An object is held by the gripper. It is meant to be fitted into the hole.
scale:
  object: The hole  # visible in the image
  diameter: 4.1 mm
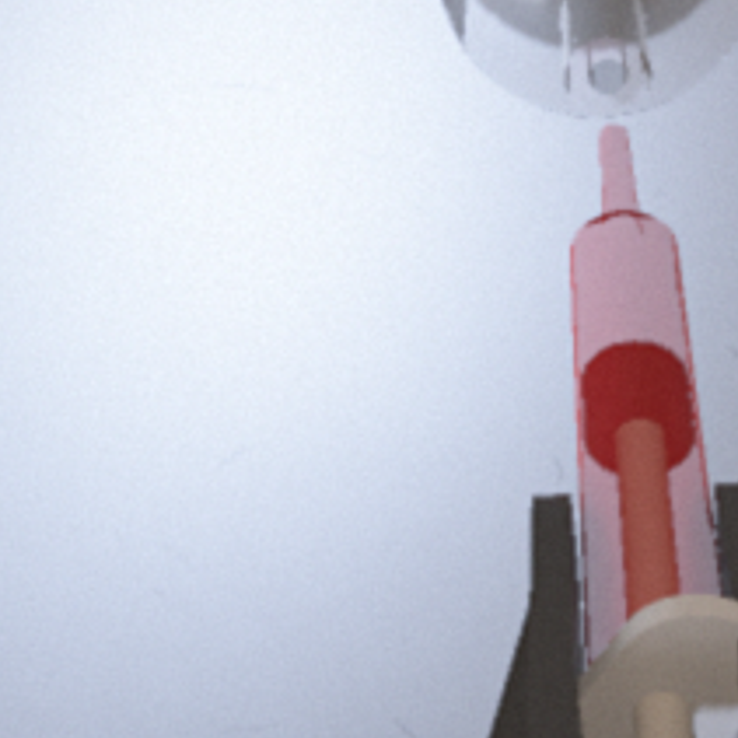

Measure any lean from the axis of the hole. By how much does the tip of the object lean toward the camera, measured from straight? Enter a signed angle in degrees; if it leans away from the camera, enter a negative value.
8°
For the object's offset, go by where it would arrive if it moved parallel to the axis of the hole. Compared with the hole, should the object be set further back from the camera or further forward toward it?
Further forward
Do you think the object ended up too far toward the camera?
No
